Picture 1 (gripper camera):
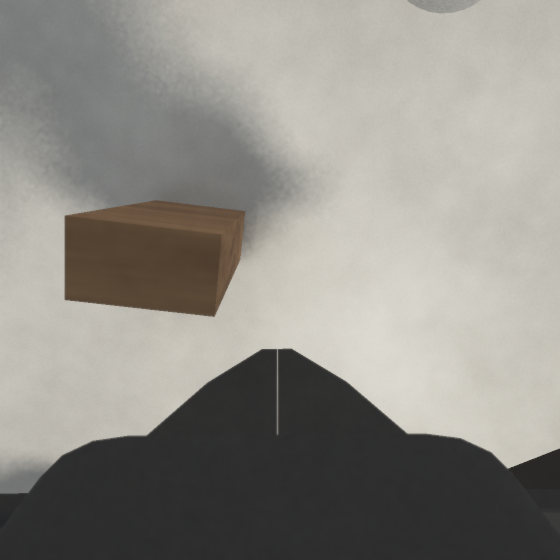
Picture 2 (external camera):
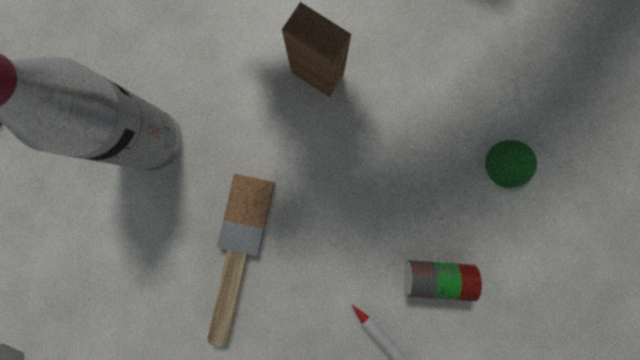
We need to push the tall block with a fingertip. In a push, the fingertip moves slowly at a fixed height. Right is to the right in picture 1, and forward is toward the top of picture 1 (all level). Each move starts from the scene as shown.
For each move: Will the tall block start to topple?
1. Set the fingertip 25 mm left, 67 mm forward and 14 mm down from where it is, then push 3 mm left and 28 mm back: Yes.
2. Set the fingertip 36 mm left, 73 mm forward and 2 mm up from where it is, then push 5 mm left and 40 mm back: Yes.
